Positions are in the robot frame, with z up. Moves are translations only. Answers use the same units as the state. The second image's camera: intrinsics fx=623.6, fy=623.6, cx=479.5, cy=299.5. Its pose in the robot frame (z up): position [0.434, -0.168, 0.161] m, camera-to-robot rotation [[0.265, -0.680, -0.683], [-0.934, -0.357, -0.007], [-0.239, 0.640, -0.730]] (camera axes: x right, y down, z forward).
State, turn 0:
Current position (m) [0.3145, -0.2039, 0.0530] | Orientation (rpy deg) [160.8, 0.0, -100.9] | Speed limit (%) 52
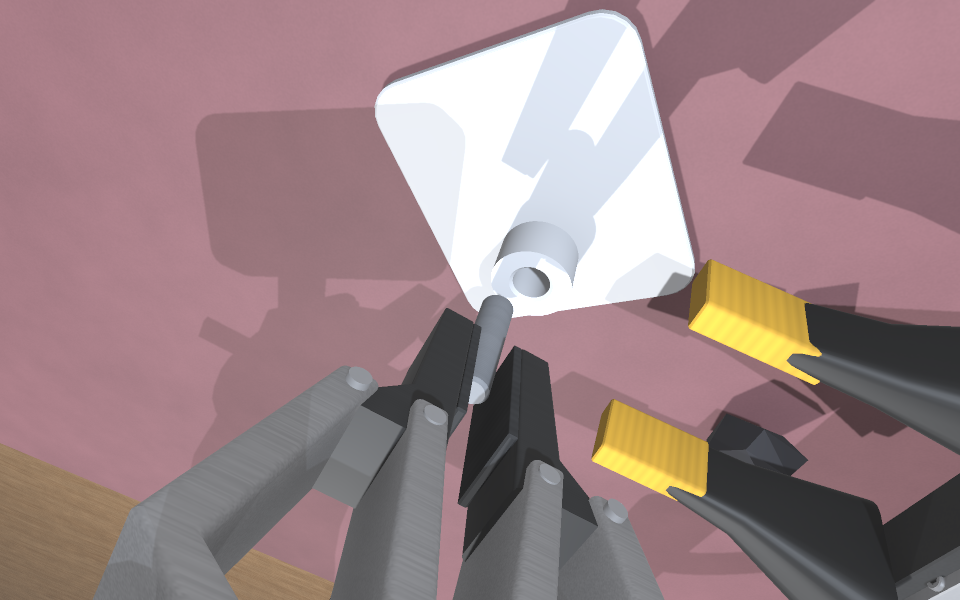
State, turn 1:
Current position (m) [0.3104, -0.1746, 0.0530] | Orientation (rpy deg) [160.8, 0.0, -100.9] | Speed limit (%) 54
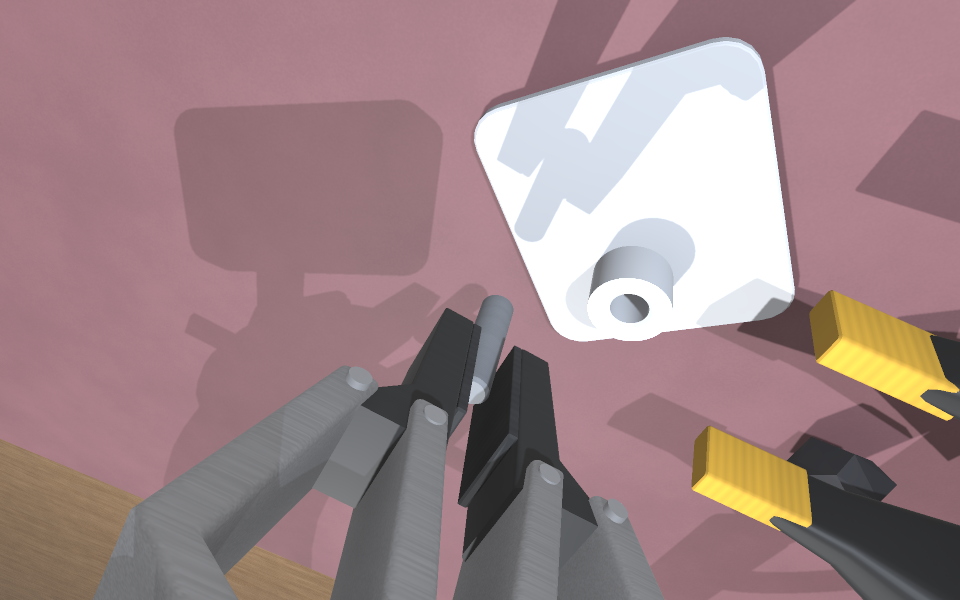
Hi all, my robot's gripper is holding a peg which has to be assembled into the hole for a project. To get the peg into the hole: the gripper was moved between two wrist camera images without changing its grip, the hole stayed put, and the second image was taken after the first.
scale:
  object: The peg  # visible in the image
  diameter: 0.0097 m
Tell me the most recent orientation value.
[160.8, 0.0, -100.9]

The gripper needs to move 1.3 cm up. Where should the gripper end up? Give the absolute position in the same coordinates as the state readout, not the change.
[0.3104, -0.1746, 0.0660]
